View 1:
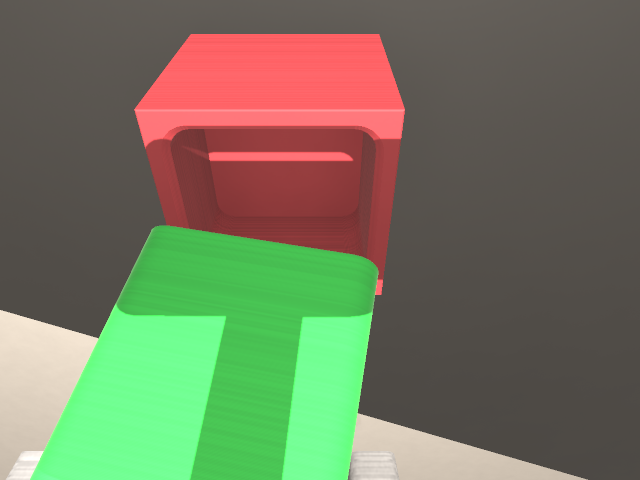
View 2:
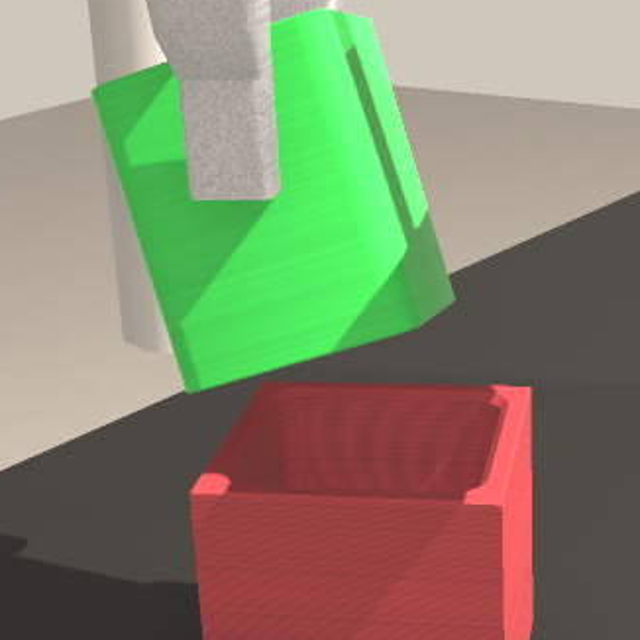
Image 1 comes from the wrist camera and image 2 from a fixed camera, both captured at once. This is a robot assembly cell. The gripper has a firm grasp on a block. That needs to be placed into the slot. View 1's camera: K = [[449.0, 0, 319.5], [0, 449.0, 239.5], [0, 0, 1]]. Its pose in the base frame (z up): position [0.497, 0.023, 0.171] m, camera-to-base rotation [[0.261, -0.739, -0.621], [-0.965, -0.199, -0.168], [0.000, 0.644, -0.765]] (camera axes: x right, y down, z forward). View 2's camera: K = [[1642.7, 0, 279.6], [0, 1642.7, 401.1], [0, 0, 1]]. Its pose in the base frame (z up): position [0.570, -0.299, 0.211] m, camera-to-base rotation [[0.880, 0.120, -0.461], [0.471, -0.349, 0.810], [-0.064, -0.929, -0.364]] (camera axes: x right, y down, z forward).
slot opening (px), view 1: (277, 218)
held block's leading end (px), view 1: (272, 293)
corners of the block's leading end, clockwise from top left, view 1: (144, 220), (381, 257), (366, 346), (203, 316)
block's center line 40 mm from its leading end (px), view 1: (227, 451)
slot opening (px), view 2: (370, 435)
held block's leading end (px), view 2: (326, 345)
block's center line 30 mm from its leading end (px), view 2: (286, 218)
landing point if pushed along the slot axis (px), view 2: (331, 433)
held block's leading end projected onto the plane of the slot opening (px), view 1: (278, 241)

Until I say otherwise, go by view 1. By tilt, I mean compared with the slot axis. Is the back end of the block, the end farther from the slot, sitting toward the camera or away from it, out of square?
Away from it

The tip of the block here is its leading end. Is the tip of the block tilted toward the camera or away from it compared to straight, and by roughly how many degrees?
Toward the camera, 19°

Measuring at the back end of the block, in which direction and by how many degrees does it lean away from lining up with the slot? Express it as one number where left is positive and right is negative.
+9°

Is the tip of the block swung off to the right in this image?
Yes.

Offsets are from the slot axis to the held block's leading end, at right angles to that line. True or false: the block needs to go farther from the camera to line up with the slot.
False
